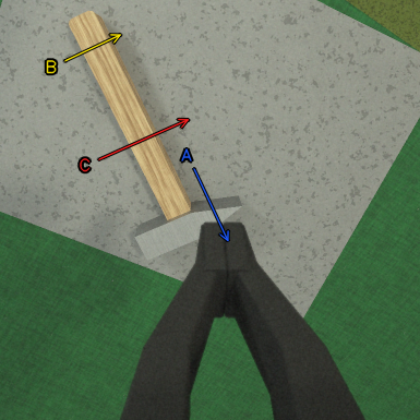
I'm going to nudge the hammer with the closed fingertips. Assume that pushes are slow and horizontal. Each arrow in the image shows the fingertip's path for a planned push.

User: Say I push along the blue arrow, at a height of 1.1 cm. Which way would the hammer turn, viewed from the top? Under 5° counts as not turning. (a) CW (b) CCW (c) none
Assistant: a
